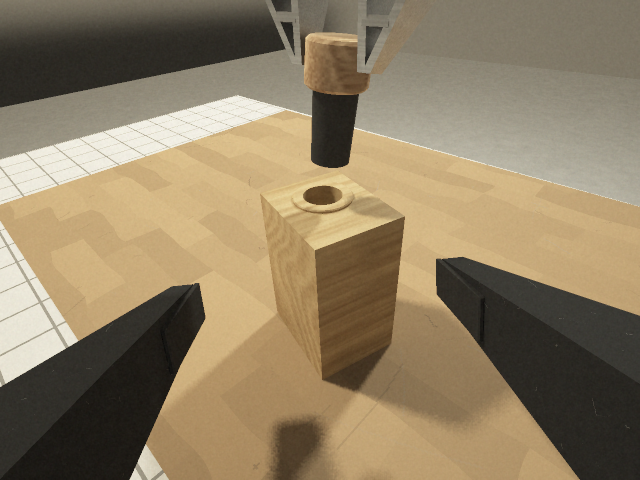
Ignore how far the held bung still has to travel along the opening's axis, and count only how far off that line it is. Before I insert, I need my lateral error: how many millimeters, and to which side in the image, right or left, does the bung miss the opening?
3 mm, right
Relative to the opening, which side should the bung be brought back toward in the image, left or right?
Left
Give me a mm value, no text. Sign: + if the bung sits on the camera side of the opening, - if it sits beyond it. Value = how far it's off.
2
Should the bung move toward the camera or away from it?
away
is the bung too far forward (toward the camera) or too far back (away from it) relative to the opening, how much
too far forward, 2 mm
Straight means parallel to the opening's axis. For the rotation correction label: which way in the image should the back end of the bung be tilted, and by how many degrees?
Left, 5.9°
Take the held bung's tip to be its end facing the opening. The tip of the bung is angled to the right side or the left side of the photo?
It is angled to the left side.
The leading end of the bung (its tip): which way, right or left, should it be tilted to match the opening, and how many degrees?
Right, 5.9°
